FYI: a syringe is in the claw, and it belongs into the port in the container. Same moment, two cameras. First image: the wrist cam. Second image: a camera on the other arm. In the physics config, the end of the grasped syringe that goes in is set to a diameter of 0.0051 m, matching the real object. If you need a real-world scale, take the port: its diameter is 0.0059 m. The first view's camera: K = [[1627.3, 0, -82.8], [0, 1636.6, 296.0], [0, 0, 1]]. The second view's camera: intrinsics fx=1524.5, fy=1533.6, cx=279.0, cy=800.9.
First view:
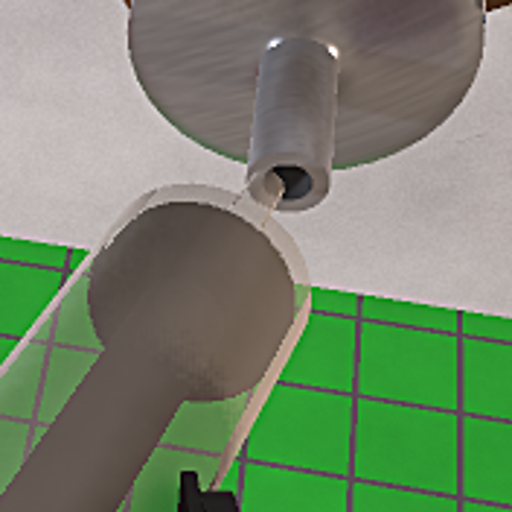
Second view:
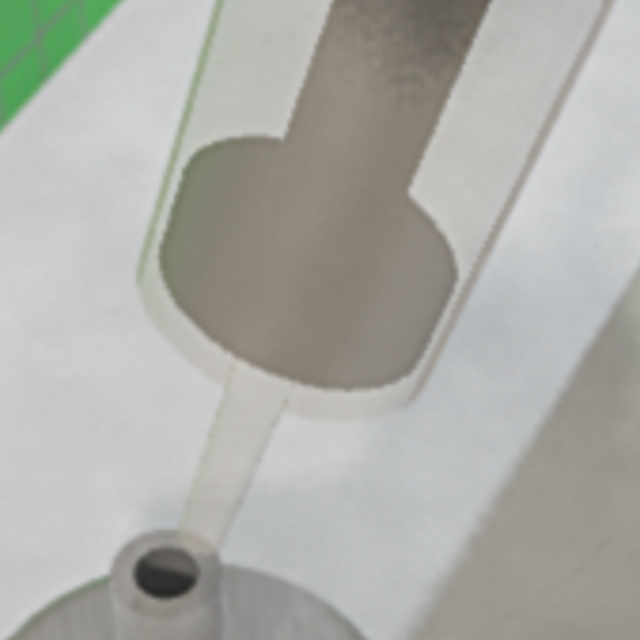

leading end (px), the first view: (267, 185)
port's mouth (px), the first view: (287, 182)
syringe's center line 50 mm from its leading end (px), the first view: (116, 416)
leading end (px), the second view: (199, 536)
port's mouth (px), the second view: (166, 572)
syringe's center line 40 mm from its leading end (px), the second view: (367, 111)
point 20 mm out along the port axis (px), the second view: (149, 407)
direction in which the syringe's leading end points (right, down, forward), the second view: [-0.32, 0.58, 0.75]
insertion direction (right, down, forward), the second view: [0.00, 0.50, 0.86]
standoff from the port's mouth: 3.2 mm
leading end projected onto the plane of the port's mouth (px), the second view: (201, 560)
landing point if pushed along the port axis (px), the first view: (269, 166)

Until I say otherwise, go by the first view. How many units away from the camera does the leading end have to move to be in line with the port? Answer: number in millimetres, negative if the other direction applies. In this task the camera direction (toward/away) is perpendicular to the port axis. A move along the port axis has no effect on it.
2.4

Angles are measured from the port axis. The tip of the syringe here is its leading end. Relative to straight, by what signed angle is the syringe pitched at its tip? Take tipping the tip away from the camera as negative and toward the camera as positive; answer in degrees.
-15.2°

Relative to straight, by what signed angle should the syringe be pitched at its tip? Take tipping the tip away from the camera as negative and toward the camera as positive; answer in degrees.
+15.2°

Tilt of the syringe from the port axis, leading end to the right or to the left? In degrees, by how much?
right, 13.6°

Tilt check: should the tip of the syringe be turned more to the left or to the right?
left
